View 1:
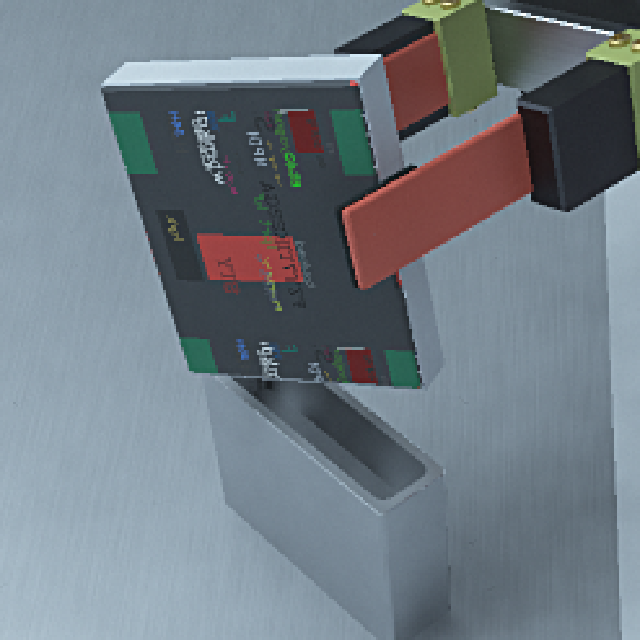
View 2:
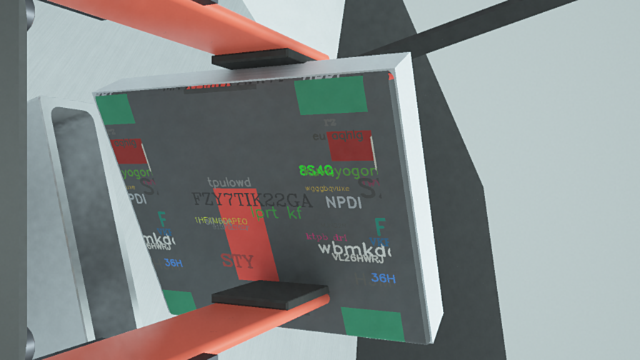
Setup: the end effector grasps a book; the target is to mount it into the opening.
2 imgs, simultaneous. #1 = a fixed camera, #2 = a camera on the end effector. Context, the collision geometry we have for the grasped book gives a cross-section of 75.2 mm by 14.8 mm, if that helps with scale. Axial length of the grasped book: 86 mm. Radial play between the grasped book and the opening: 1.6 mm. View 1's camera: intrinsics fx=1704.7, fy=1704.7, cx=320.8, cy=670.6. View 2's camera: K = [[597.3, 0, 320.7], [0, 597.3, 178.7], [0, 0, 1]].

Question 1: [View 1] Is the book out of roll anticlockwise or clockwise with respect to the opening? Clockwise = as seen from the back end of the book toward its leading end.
Anticlockwise

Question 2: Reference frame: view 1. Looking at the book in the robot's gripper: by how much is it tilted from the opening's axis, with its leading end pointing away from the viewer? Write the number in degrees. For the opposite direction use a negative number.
-13.4

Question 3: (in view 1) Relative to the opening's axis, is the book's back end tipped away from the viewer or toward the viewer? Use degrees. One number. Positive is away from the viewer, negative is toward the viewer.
13.4

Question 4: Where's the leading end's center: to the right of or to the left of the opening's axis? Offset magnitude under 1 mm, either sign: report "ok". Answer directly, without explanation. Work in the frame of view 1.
ok

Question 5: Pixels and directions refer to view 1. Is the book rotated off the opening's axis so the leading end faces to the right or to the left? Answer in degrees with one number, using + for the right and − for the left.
7.1

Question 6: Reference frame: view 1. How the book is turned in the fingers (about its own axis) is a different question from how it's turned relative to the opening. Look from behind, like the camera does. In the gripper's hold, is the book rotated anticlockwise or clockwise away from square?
It's rotated anticlockwise by 26.0 degrees.

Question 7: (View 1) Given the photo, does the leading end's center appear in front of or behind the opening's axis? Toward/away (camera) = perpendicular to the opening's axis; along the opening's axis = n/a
In front

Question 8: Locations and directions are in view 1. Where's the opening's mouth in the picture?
x=318, y=414

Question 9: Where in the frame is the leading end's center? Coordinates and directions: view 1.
x=313, y=369

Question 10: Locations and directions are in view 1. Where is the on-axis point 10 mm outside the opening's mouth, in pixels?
x=315, y=389

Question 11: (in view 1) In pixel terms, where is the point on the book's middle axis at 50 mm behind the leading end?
x=270, y=204

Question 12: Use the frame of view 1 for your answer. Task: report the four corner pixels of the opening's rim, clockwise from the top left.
x=211, y=361, x=259, y=332, x=431, y=470, x=382, y=504

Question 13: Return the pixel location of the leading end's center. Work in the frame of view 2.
x=147, y=203

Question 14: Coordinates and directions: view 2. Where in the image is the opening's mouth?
x=95, y=226

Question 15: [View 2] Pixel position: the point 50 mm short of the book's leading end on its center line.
x=292, y=206

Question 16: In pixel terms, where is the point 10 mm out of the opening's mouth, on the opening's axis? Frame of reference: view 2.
x=119, y=219

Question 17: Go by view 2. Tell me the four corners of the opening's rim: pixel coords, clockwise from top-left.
x=48, y=105, x=92, y=111, x=140, y=342, x=98, y=358

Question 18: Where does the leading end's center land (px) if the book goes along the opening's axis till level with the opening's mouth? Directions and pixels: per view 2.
x=97, y=218

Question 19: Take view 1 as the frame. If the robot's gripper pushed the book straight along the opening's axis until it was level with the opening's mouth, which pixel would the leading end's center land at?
x=319, y=421

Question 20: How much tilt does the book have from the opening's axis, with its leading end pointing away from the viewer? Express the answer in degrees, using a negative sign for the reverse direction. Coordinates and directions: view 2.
4.1

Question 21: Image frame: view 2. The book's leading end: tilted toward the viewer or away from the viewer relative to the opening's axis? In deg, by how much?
Away, 4.1°
